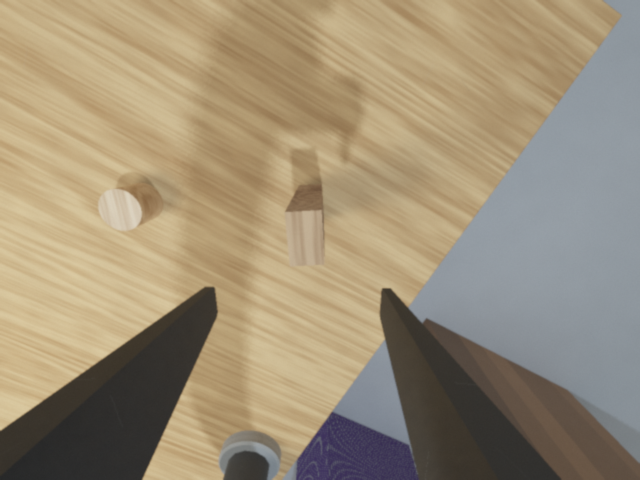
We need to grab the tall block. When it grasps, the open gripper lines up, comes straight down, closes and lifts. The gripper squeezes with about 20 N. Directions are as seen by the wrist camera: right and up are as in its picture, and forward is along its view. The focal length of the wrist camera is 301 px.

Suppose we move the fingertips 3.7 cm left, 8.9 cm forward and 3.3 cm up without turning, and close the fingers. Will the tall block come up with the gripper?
No.

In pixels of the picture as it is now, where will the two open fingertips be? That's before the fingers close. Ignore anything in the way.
[208, 234] and [310, 235]

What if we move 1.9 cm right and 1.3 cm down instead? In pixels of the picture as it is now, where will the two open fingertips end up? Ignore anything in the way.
[255, 326] and [419, 328]

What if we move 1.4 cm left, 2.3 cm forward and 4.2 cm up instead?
[205, 217] and [346, 218]

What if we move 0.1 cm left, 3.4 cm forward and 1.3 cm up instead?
[234, 267] and [366, 268]

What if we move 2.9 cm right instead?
[277, 300] and [441, 301]

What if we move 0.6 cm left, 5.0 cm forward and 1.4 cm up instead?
[233, 263] and [355, 264]

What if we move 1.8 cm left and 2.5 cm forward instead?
[200, 291] and [340, 292]

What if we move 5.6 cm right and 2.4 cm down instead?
[332, 349] and [496, 351]

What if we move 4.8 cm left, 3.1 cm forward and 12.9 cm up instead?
[153, 69] and [287, 69]
